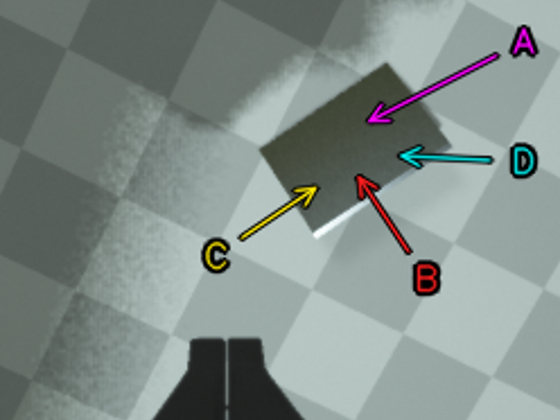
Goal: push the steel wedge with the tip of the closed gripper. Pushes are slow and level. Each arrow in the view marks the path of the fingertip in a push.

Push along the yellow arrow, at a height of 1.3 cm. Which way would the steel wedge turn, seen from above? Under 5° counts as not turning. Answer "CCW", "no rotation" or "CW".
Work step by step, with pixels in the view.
The push goes from [241, 237] to [315, 188].
In the view, it goes mostly right.
The center of mass is at [357, 157].
The push's line passes through the center of mass.
Pushing right, through the center of mass, slides it with almost no turn.
Answer: no rotation
